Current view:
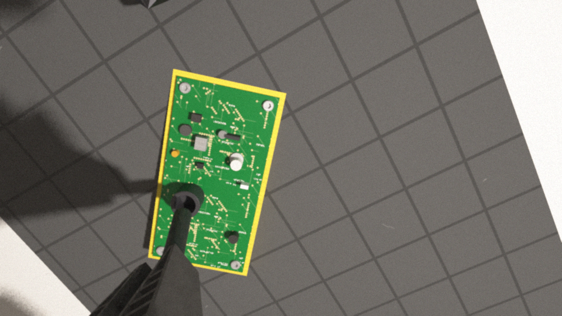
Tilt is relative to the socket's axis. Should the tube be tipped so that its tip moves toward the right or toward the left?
Its tip should move toward the right.
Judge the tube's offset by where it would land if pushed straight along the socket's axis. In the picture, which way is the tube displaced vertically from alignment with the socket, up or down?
Up
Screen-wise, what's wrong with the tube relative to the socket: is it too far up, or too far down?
It's too far up on the screen.
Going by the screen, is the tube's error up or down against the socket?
The error is up on the screen.
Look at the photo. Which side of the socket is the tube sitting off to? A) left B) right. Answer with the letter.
B
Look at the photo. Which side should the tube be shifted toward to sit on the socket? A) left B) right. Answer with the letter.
A
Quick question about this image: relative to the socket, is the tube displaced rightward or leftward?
It's displaced rightward.
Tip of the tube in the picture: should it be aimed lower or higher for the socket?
lower
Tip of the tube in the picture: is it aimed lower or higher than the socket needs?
higher
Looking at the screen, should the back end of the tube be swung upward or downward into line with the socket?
upward
